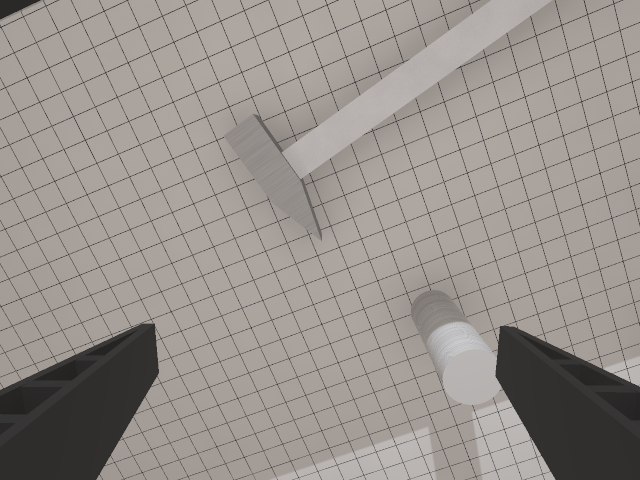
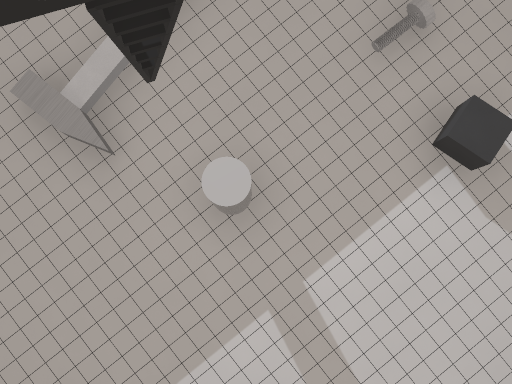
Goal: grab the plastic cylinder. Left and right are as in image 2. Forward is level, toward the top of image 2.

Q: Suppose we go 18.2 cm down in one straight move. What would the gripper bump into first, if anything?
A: The table
